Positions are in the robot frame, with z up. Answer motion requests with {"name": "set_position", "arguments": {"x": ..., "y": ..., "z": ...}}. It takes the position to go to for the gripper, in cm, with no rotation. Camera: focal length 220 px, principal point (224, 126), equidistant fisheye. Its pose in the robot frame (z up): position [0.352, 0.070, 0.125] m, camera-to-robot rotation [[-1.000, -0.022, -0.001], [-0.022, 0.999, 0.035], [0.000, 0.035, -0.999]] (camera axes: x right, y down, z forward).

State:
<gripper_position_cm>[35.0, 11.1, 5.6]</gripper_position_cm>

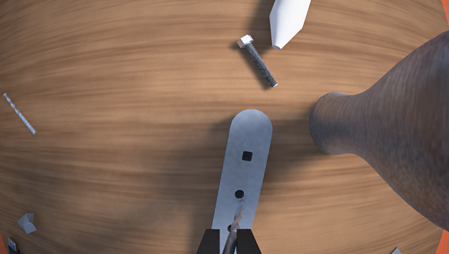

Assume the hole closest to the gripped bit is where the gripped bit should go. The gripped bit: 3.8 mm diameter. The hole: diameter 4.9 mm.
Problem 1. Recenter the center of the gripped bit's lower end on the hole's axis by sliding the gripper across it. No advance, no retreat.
{"name": "set_position", "arguments": {"x": 35.1, "y": 10.7, "z": 5.6}}
